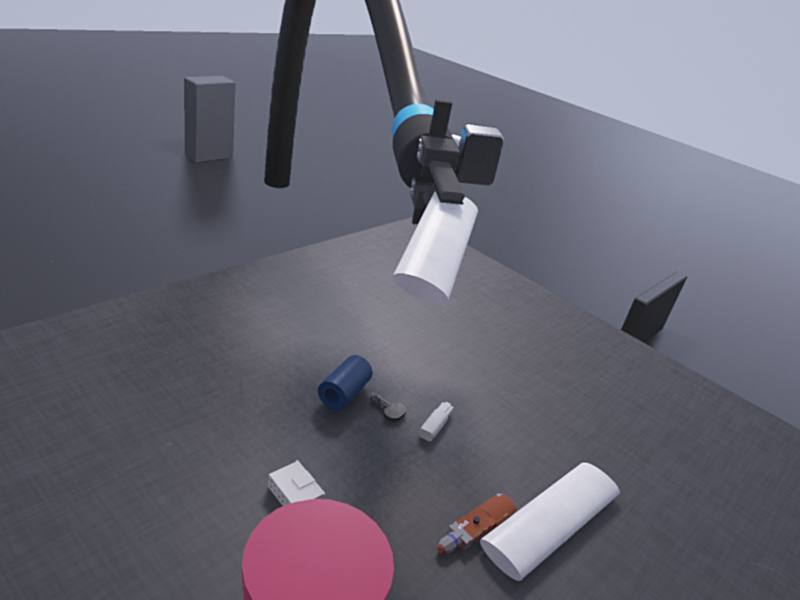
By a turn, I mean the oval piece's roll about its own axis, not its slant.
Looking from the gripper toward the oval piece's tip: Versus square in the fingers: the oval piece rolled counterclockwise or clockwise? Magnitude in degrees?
Counterclockwise, 12°
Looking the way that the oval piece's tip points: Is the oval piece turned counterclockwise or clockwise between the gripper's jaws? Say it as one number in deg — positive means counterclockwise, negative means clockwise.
12
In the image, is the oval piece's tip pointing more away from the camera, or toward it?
Toward
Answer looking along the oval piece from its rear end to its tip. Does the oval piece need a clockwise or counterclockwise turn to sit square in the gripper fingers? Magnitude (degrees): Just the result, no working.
Clockwise, 12°
